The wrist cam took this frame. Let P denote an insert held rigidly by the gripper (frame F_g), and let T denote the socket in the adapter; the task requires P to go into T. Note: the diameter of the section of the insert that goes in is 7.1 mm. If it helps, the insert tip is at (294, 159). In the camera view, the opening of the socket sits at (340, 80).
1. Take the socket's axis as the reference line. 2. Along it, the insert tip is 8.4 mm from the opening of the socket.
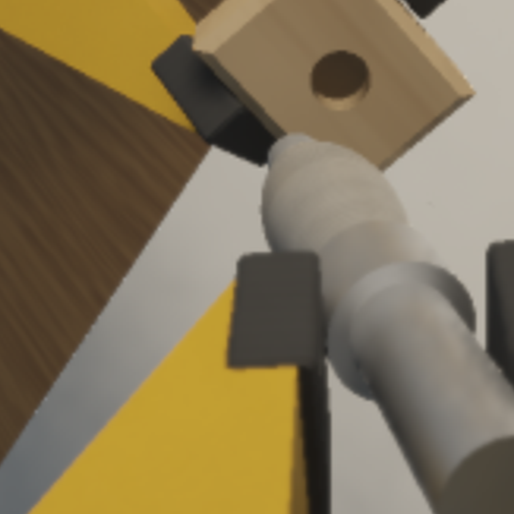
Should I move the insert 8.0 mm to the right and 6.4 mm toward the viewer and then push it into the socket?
Not yet. Swing the insert's rear end 9° to the left and 2° toward the viewer, pivoting on its tip. Then make that move, and push it straight in.
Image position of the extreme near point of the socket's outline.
(334, 51)
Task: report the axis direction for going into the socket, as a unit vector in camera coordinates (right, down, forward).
[-0.10, -0.24, 0.96]
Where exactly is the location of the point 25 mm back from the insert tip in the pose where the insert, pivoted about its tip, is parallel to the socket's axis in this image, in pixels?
(305, 238)
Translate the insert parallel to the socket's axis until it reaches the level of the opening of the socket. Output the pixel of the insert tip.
(291, 138)
